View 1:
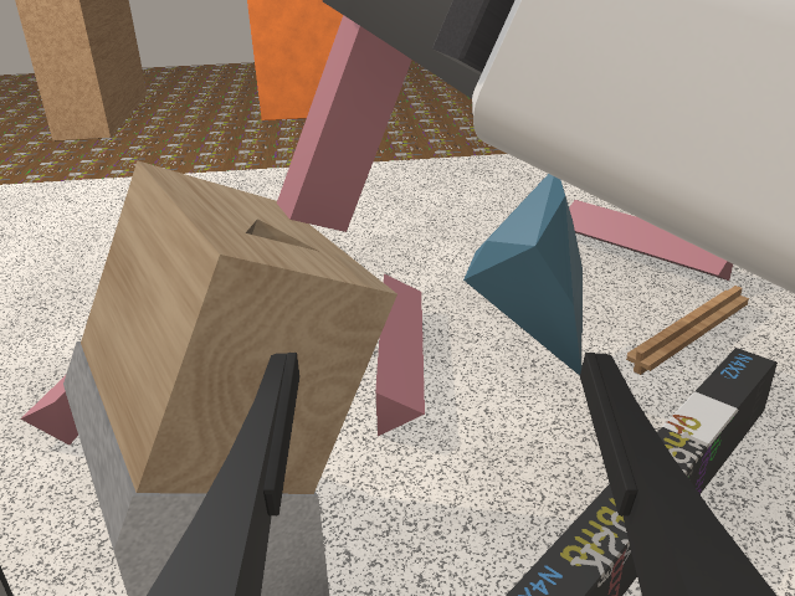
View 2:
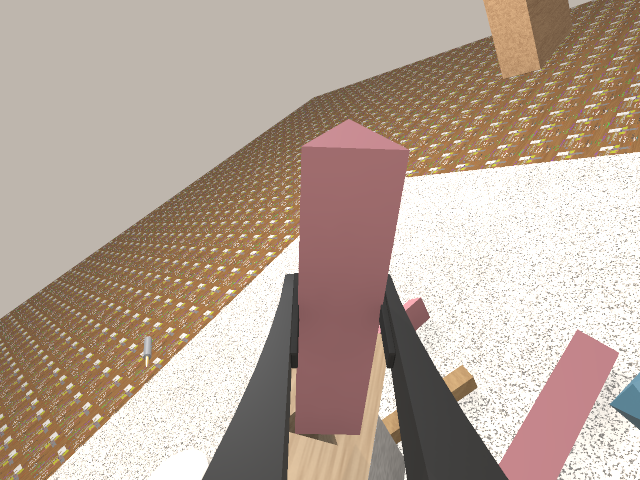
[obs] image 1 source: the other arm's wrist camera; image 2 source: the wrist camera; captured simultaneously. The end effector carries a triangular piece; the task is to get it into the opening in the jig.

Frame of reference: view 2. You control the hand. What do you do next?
Roll the triangular piece 16° clockwise, as seen from its back end. Shift the triangular piece 6 mm left and 3 mm to the far side. Then push it straight in.
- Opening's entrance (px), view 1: (274, 234)
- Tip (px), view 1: (304, 218)
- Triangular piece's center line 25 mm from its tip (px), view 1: (336, 131)
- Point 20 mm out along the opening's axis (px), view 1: (300, 165)
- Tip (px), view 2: (326, 417)
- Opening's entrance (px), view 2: (311, 419)
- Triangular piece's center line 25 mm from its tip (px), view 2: (331, 370)
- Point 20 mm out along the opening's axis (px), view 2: (312, 386)
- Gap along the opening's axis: 7 mm
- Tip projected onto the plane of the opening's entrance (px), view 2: (326, 428)
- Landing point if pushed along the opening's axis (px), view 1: (296, 241)
